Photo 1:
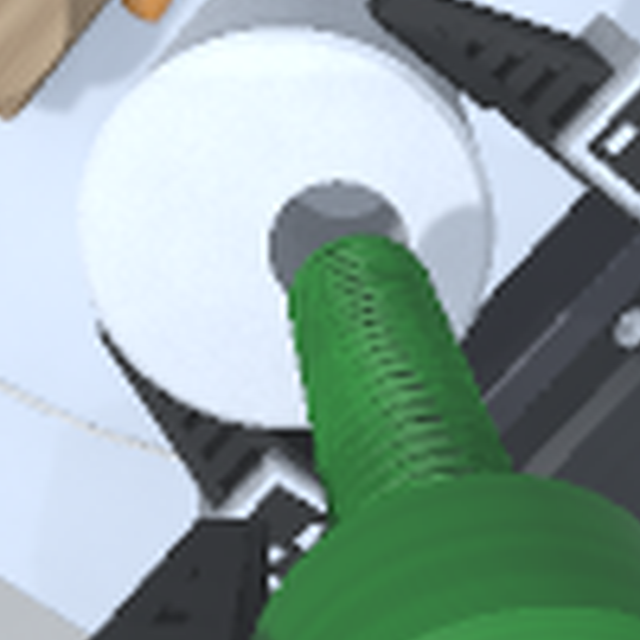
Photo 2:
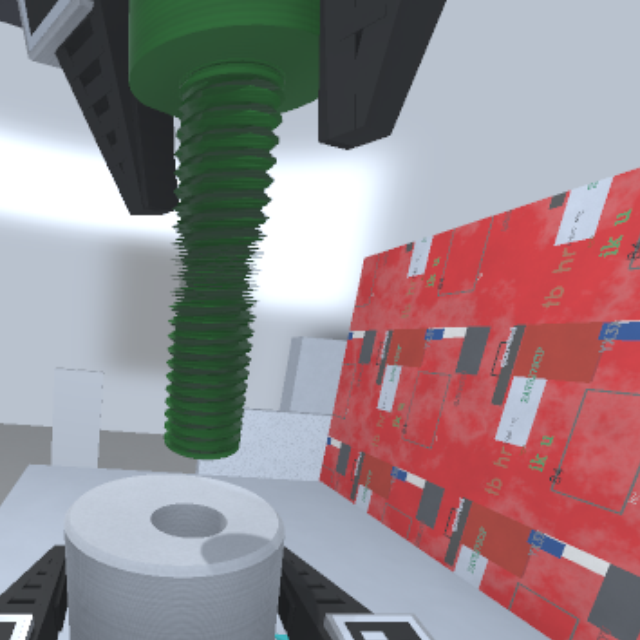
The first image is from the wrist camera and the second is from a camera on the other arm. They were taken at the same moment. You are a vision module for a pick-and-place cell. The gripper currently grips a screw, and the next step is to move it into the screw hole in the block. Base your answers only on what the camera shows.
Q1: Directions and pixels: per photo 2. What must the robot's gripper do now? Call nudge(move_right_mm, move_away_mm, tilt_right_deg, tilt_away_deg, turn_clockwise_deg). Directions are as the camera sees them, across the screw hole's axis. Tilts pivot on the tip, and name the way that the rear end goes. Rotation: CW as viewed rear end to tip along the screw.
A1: nudge(-2.2, 1.6, -2, 9, 0)
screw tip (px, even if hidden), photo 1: (360, 298)
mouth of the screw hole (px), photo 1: (338, 248)
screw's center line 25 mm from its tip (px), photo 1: (396, 417)
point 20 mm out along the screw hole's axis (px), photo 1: (335, 307)
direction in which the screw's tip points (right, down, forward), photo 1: [-0.14, -0.31, 0.94]
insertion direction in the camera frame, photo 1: [-0.01, -0.23, 0.97]
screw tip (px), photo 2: (201, 444)
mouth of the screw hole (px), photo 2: (188, 519)
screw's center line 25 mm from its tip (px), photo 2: (211, 318)
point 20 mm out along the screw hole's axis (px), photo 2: (191, 431)
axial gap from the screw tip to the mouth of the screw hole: 17.8 mm
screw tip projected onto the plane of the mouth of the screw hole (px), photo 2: (198, 523)
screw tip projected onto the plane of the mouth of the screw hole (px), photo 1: (360, 246)
